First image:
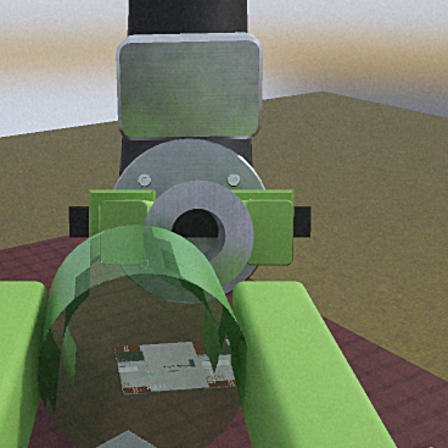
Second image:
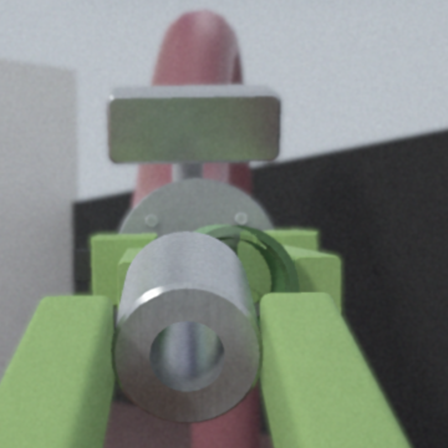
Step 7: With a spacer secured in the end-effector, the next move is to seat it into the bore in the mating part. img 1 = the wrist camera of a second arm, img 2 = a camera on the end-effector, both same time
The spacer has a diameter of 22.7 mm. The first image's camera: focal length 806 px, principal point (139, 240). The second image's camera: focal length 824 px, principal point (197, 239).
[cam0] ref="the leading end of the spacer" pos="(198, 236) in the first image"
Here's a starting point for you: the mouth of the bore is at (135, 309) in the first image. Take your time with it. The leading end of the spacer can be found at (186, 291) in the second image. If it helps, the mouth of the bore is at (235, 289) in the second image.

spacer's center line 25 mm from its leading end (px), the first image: (195, 232)
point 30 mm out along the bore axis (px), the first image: (128, 255)
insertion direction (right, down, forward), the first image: [0.05, 0.28, -0.96]
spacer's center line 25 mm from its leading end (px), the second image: (187, 345)
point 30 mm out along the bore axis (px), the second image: (261, 303)
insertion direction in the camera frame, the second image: [-0.12, -0.03, 0.99]
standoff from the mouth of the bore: 33 mm
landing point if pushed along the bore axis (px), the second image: (171, 278)
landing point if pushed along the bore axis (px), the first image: (222, 290)
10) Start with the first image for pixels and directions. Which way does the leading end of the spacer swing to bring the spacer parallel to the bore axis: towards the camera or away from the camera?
away
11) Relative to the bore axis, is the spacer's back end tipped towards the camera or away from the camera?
away
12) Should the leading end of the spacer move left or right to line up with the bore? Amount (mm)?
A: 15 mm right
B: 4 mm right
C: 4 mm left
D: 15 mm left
D
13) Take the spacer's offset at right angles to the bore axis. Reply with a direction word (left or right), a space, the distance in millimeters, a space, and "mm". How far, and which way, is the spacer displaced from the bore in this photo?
right 15 mm
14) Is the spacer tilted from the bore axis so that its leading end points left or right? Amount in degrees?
left, 2 degrees
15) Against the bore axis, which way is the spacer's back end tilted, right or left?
right
